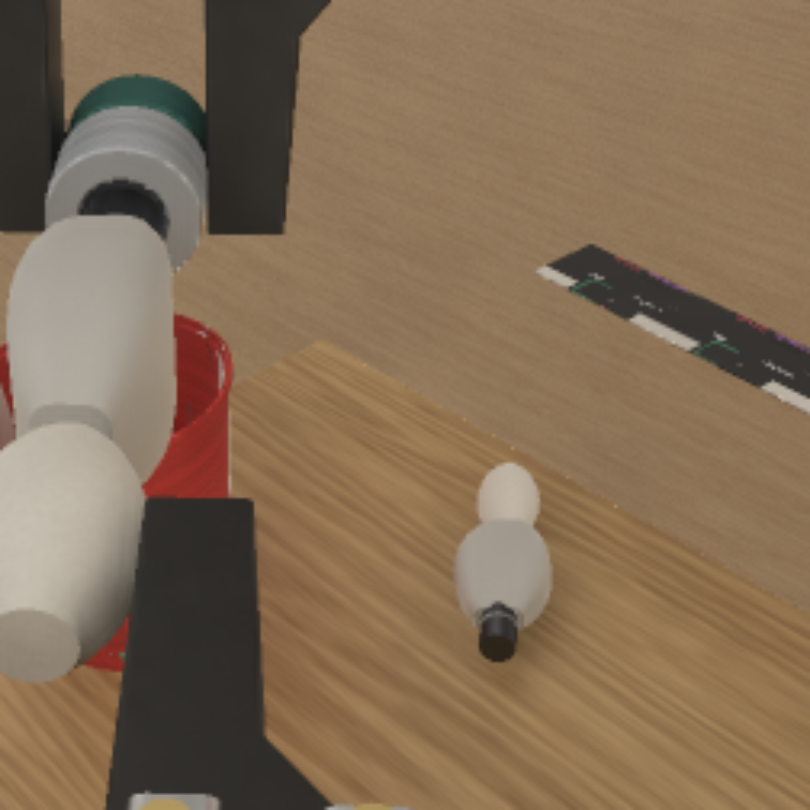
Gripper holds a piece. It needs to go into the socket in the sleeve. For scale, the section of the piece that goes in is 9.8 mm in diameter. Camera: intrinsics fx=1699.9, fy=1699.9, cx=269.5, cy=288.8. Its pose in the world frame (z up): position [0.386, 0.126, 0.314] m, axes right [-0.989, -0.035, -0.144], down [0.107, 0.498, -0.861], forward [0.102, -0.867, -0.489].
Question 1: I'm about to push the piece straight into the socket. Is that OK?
Yes. It's lined up and straight, so guide it straight in.
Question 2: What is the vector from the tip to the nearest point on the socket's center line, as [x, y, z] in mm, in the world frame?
[0.1, 0.0, 0.0]
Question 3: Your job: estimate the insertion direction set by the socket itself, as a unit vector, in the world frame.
[0.00, -1.00, 0.02]
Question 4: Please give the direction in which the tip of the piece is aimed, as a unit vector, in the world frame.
[0.00, -1.00, 0.02]
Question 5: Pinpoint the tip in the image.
[123, 220]
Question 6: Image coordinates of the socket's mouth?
[123, 220]
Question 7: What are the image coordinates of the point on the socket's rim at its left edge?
[80, 210]
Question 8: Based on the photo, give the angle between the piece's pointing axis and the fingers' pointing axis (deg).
7
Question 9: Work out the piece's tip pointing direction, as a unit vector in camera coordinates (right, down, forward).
[0.03, -0.51, 0.86]
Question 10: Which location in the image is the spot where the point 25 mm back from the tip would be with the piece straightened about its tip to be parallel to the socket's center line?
[99, 328]
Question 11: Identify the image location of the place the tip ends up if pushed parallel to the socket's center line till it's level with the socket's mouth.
[124, 220]
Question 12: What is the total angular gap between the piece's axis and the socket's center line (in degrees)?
0
